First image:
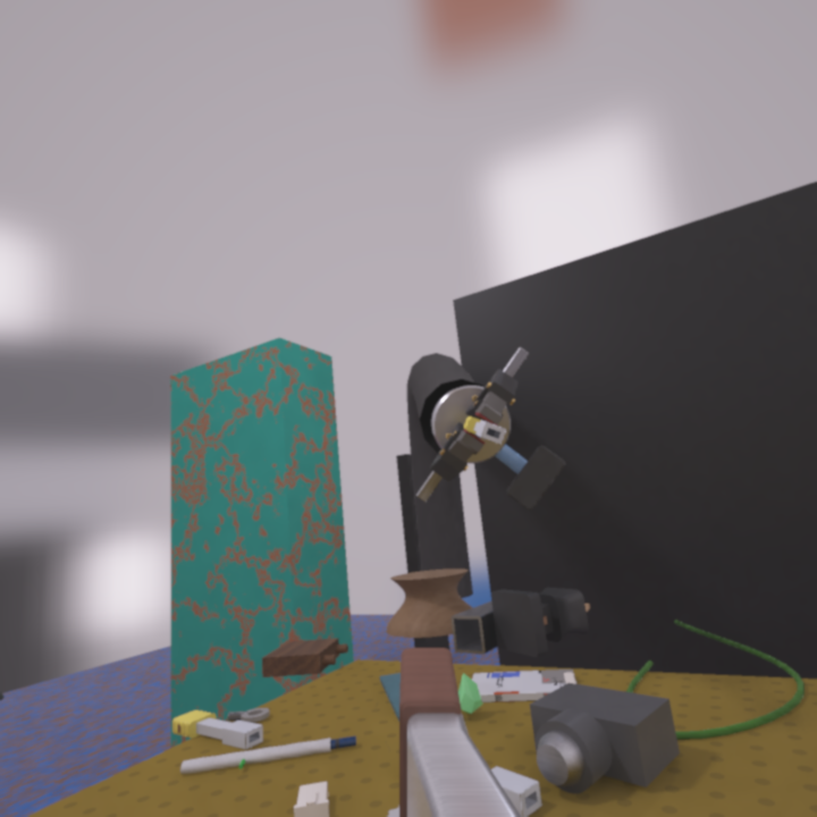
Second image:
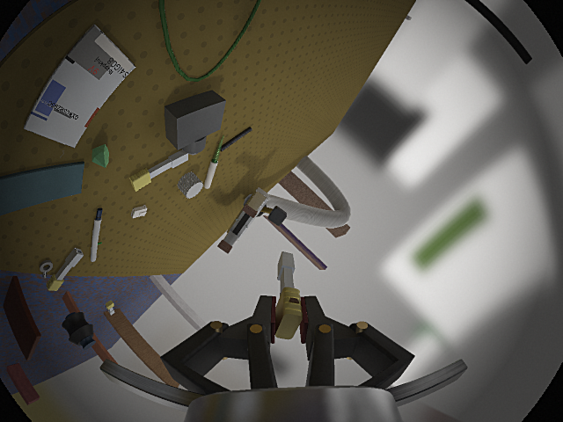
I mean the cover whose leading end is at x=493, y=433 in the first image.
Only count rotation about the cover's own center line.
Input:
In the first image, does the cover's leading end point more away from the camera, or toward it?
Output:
Toward
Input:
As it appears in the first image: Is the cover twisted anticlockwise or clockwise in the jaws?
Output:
Anticlockwise
